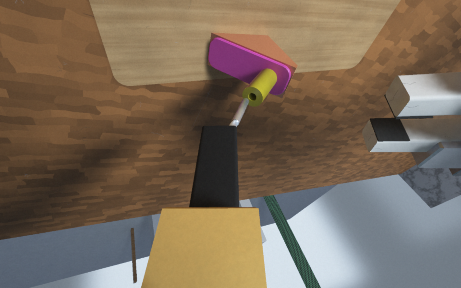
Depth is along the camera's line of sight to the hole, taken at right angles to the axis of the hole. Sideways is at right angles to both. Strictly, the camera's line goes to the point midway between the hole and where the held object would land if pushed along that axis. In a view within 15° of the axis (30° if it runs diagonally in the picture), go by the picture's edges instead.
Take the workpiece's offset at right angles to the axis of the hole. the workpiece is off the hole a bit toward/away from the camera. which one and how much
away, 6.5 mm
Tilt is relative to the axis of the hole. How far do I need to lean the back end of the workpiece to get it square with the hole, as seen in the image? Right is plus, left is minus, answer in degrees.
-8°
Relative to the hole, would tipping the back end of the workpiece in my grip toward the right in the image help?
No
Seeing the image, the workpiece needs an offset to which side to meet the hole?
The right
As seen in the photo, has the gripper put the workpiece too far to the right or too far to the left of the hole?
It has put it too far to the left.
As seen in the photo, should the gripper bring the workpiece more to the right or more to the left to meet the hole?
It should bring it more to the right.
